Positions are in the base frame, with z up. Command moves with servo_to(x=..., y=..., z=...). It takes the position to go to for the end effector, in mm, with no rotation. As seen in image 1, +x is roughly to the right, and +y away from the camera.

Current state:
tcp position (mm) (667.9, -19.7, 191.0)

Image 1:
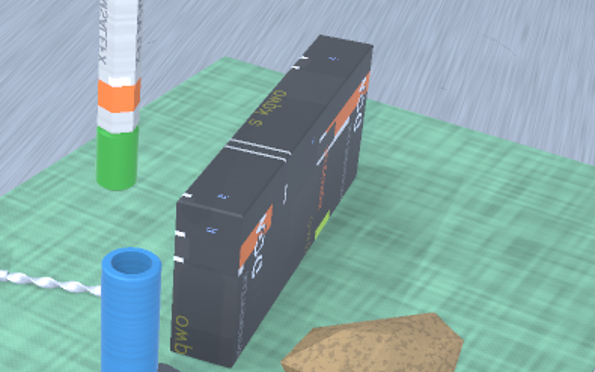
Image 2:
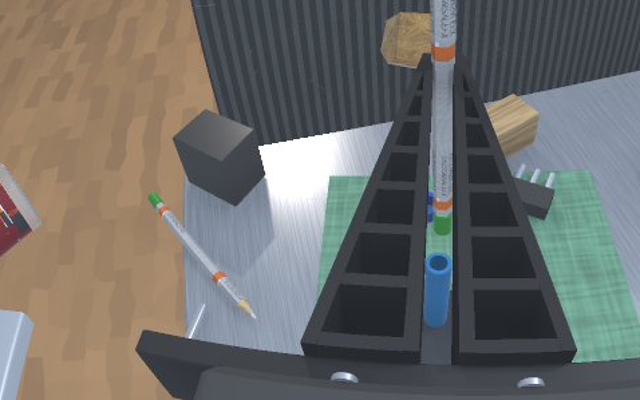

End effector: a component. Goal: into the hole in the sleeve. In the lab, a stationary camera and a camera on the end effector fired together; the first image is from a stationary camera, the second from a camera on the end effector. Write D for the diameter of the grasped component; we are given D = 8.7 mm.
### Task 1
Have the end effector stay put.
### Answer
servo_to(x=667.9, y=-19.7, z=191.0)
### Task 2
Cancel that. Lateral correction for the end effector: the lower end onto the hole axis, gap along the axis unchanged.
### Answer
servo_to(x=671.3, y=-16.6, z=191.0)
